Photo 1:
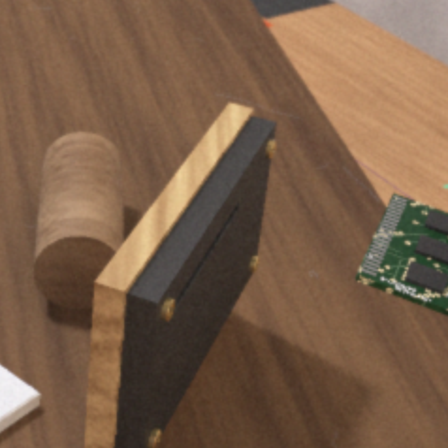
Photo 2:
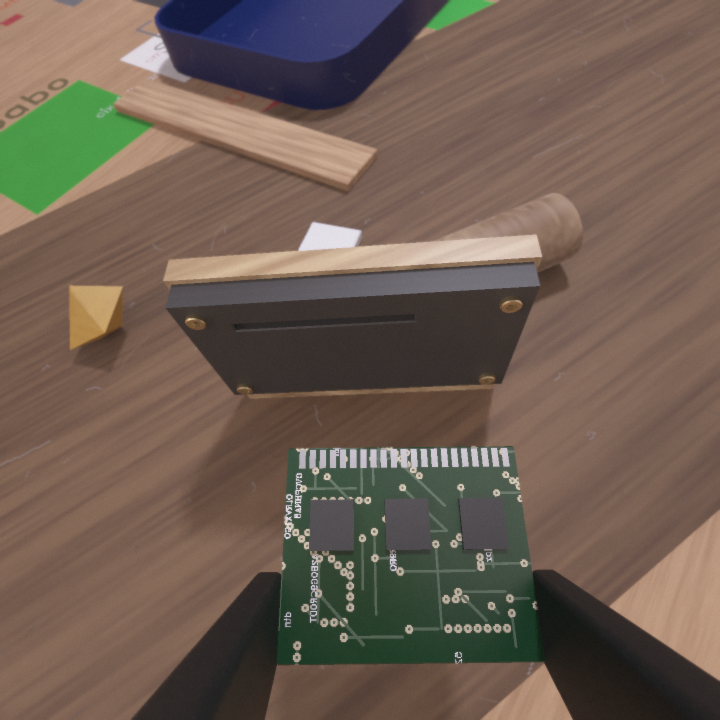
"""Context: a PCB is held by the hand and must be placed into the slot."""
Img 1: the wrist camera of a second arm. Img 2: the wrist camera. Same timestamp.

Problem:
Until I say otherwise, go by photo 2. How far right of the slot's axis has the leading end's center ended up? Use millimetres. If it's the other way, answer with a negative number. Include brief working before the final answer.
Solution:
Leading end at [400, 448], slot at [323, 323]
Gap along the axis ≈ 35.1 mm
Pushed straight in, it lands at [394, 306]
Its miss has a component of 71.1 px right
Scale that way ≈ 4.06 px/mm
Offset = 71.1 / 4.06 = 17.5 mm
So: 17.5

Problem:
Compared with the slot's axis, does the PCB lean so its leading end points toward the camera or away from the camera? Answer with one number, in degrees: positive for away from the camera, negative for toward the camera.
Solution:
-6

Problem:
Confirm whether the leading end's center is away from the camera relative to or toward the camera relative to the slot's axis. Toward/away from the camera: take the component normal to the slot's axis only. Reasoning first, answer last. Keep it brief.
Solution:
Photo 2: leading end at [400, 448], slot at [323, 323]
Photo 1: leading end at [375, 233], slot at [210, 250]
Let g be the gap along the axis, d the offset away from photo 2's camera, and s the offset to the right in photo 2
s ≈ 17.5 mm
In photo 2 it looks 24.1 mm out along the axis: 0.83 g + 0.56 d - 0.05 s = 24.1
In photo 1 it looks -15.3 mm across the axis (down is positive): 0.86 d - 0.51 s = -15.3
Solving: g = 35.1 mm, d = -7.4 mm
So: toward

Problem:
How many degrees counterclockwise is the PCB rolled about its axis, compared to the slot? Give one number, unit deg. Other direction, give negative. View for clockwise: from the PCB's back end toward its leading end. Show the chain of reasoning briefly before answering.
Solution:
Across its leading end, its midline runs from [290, 449] to [510, 446]
Matched to the slot, that would run from [292, 451] to [513, 444]
So it's rolled about 5° clockwise
So: -5
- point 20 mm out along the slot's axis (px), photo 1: [290, 274]
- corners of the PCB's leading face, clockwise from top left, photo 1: [392, 193], [391, 198], [354, 279], [356, 273]
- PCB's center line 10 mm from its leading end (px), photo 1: [415, 248]
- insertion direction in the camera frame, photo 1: [-0.91, -0.24, 0.35]
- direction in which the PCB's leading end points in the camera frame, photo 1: [-0.90, -0.33, 0.29]
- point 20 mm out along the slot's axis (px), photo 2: [319, 395]
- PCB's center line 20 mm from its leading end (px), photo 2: [405, 556]
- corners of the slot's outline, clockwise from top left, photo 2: [232, 324], [415, 314], [414, 321], [236, 331]
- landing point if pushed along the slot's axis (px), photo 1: [236, 194]
